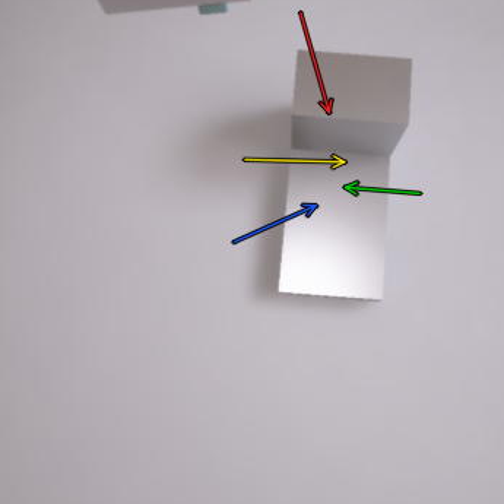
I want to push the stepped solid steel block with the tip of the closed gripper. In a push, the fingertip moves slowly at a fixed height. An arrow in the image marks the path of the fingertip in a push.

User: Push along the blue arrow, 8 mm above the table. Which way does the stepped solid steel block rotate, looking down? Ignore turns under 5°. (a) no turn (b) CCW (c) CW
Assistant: b

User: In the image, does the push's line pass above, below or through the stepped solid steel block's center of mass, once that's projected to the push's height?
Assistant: Below it

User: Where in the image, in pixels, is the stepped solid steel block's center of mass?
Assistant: (341, 155)

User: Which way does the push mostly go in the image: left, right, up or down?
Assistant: right
